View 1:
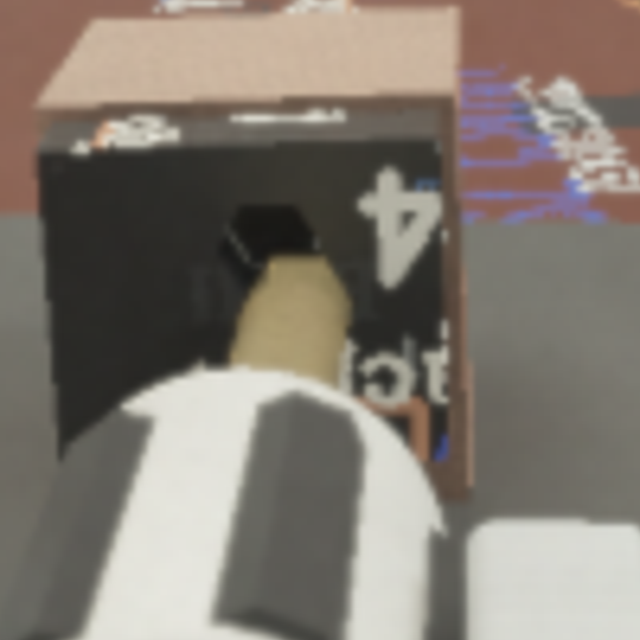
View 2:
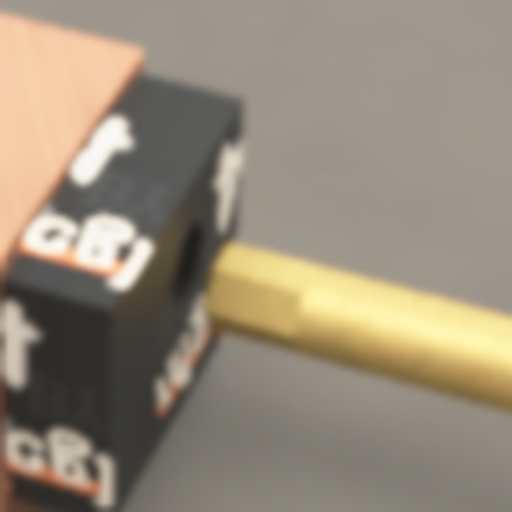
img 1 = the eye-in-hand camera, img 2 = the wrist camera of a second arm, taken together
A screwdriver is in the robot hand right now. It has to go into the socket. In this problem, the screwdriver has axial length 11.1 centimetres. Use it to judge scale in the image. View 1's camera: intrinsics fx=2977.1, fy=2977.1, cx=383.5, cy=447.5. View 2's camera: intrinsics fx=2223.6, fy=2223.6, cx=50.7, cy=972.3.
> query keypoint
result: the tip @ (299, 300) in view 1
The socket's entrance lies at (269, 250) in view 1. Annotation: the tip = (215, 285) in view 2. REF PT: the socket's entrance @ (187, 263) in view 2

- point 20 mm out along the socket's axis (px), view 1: (253, 314)
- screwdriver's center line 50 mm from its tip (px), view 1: (259, 495)
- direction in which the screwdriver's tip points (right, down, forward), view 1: [0.03, -0.31, 0.95]
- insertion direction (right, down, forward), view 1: [0.03, -0.31, 0.95]
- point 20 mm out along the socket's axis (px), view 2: (379, 316)
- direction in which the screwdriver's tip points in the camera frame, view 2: [-0.91, -0.33, 0.24]
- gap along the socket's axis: 2.3 mm
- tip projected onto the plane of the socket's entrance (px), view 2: (194, 279)
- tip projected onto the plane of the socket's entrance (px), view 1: (300, 292)
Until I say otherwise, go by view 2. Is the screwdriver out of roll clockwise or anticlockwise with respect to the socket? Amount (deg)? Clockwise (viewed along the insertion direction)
clockwise, 2°
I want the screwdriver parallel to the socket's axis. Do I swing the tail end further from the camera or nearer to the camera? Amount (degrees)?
0°
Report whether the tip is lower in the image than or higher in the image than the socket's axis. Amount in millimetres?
lower, 1.2 mm
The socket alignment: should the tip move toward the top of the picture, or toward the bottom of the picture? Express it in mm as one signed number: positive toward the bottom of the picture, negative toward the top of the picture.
-1.2
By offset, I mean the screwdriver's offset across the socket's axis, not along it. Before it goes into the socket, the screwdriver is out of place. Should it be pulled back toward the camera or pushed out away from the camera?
Pulled back
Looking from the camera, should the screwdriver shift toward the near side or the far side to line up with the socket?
Near side
